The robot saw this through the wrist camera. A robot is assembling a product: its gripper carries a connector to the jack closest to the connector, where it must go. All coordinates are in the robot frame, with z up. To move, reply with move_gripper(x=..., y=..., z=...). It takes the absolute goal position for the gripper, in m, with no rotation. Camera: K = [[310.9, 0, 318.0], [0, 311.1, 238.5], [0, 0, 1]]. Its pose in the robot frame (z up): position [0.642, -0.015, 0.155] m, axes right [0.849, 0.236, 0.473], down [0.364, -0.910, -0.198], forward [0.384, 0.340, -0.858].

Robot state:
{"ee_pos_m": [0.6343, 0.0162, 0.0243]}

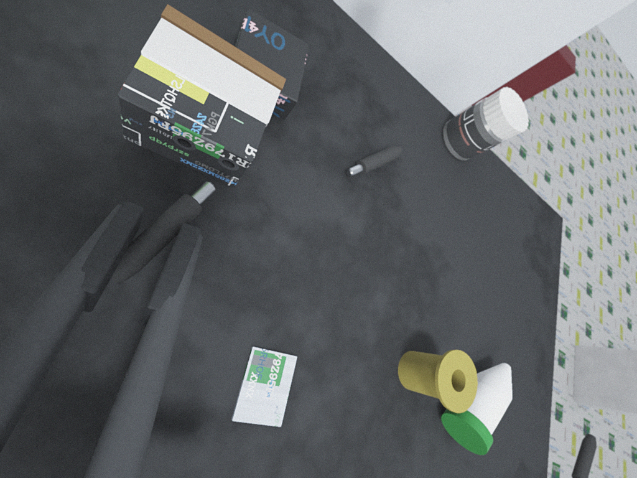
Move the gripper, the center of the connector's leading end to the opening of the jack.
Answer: move_gripper(x=0.6373, y=0.0297, z=0.0222)

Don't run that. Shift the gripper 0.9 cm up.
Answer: move_gripper(x=0.6343, y=0.0162, z=0.0333)
